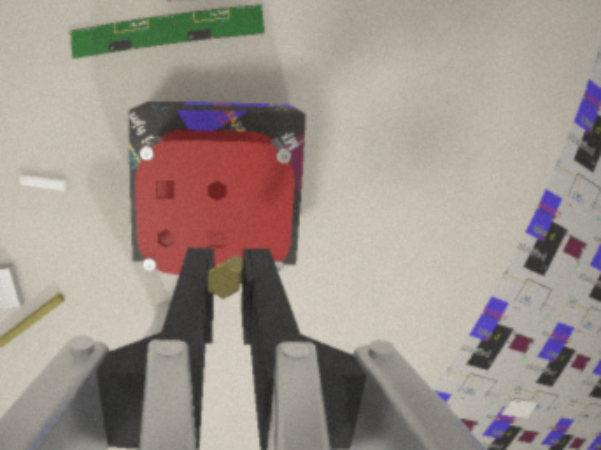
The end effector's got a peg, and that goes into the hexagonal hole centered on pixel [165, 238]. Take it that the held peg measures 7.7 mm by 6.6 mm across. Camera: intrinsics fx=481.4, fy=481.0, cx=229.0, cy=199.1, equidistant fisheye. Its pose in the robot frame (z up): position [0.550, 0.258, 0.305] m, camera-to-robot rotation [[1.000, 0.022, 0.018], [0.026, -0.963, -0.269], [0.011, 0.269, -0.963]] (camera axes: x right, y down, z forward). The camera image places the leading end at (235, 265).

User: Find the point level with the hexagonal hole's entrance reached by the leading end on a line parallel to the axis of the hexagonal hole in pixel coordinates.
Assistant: (233, 227)
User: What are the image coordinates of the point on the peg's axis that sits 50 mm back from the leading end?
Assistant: (229, 273)
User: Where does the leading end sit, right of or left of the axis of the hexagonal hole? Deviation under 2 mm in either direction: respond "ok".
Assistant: Right
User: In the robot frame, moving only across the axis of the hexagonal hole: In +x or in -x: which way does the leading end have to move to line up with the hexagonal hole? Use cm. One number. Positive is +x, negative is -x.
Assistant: -3.10
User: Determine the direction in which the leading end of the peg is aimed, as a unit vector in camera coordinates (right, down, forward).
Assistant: [0.05, 0.09, 0.99]
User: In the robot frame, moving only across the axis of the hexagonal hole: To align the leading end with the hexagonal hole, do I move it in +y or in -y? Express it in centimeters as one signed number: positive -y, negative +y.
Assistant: 0.60
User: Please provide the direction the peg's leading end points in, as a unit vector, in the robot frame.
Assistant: [0.07, -0.36, -0.93]
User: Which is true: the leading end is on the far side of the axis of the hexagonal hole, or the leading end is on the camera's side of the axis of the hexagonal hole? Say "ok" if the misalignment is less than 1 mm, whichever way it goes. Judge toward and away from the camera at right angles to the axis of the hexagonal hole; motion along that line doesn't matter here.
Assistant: Camera's side
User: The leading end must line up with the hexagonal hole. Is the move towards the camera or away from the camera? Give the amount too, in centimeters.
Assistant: Away, 0.99 cm
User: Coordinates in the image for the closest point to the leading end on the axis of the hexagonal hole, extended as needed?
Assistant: (153, 277)
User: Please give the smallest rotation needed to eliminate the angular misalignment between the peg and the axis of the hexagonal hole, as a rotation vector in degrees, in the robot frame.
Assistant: [21, 4, 0]
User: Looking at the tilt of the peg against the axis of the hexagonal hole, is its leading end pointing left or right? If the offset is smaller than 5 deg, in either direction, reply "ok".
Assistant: Right
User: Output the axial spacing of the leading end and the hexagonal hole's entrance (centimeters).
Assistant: 4.28 cm
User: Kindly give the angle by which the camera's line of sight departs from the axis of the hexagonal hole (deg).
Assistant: 21 deg
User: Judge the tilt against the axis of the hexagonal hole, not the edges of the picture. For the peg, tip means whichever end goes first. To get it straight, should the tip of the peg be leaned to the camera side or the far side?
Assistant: Lean it 20° to the camera side.
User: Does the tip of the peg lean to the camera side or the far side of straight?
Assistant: It leans to the far side, by 20°.
